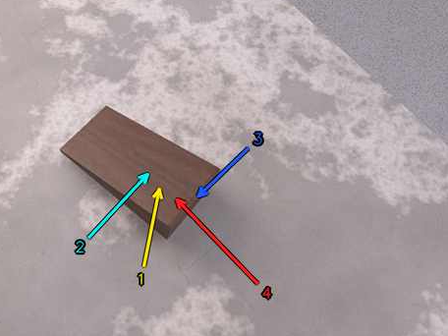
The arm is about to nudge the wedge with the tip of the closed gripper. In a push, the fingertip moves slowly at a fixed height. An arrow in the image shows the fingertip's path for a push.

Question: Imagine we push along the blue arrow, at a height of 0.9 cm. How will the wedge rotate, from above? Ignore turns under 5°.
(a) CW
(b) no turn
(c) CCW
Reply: a
